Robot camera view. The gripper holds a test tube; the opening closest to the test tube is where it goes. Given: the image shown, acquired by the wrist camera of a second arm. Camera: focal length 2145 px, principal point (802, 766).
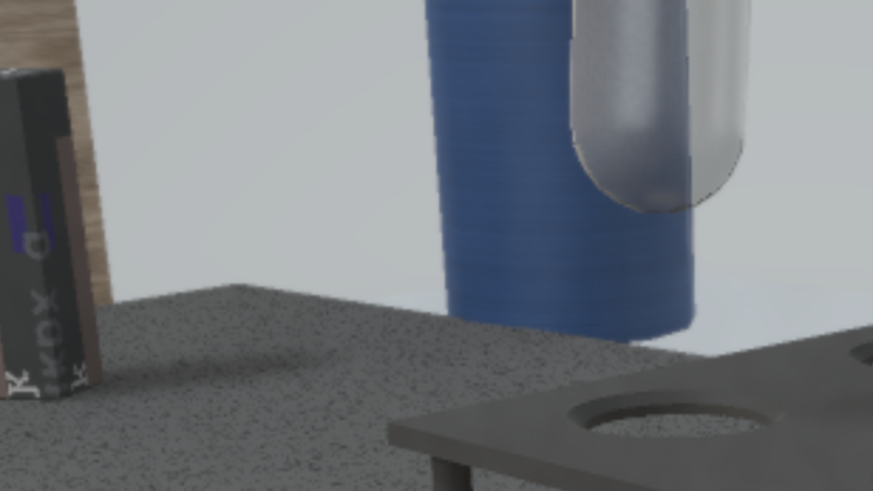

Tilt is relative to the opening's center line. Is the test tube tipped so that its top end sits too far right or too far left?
right

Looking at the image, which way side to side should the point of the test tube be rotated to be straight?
Right

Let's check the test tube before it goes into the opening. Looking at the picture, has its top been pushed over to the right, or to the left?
Right

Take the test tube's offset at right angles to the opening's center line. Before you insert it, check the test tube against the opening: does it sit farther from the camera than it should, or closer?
Closer

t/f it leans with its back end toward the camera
false

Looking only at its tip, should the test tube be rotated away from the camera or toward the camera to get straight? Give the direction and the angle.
Away from the camera, 6°

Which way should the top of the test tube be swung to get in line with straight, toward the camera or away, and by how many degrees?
Toward the camera, 6°

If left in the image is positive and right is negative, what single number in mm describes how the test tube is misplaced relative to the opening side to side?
+1.7 mm

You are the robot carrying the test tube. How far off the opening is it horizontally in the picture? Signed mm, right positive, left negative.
-1.7 mm
